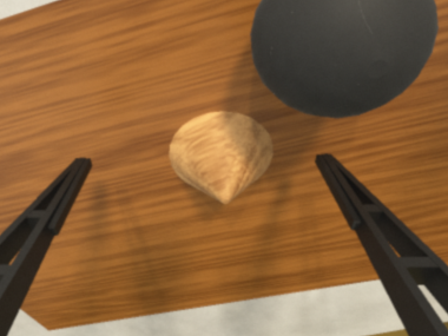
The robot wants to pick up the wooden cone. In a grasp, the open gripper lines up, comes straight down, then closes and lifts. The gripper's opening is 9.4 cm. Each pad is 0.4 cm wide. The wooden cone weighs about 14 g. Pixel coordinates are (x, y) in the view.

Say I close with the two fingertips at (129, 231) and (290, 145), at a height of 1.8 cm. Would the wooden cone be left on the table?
Yes
